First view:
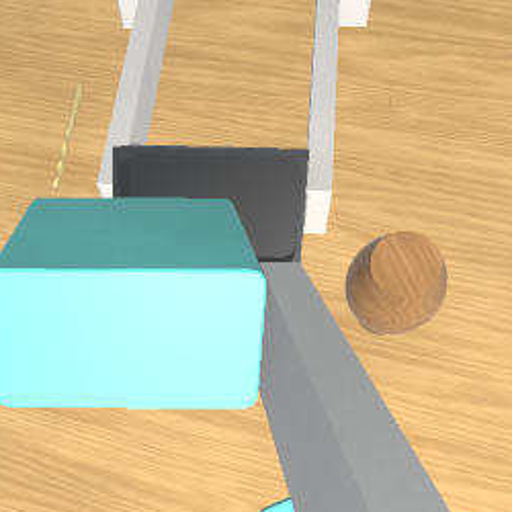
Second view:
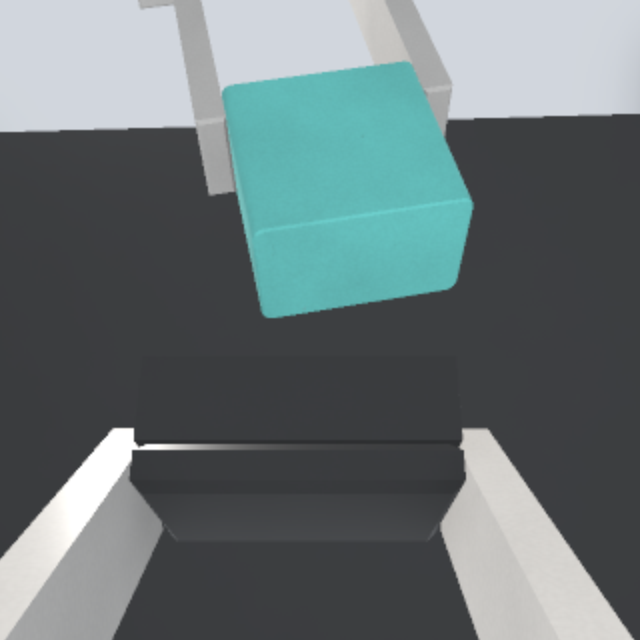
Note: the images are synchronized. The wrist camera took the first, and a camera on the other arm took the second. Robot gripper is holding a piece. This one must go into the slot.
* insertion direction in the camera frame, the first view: [0.20, -0.27, 0.94]
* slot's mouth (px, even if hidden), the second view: (301, 399)
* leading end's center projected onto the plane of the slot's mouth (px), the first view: (160, 230)
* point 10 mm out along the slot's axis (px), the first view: (201, 214)
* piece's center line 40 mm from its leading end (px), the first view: (127, 322)
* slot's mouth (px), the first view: (206, 210)
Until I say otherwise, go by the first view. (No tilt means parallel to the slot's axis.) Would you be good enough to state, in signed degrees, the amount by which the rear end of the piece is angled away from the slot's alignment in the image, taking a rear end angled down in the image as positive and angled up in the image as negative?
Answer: +8°
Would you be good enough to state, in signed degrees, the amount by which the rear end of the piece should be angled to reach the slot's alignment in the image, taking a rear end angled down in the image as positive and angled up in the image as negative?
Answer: -8°
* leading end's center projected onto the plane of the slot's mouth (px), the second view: (366, 413)
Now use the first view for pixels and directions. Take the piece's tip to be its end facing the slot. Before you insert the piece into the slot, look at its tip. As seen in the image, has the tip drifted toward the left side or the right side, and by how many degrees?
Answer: The left side, 11 degrees
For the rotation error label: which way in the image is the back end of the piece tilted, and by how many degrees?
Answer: Right, 11°
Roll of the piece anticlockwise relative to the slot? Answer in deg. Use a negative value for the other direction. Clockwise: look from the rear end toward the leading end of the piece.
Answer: 0
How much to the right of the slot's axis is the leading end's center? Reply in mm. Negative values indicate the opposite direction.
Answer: -12.8
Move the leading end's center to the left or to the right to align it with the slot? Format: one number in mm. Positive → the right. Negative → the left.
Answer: +12.8
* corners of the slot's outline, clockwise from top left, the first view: (118, 153), (302, 157), (294, 267), (118, 258)
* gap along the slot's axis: 35.9 mm
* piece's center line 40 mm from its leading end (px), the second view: (325, 145)
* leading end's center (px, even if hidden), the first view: (132, 252)
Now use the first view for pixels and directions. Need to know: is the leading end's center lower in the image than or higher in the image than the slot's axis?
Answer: lower
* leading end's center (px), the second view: (362, 263)
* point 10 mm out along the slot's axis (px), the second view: (302, 353)
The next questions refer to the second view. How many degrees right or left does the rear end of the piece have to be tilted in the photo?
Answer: 12° right.
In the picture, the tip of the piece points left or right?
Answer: right
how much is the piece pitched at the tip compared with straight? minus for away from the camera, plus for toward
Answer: +8°
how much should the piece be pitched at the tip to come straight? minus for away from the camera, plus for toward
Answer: -8°
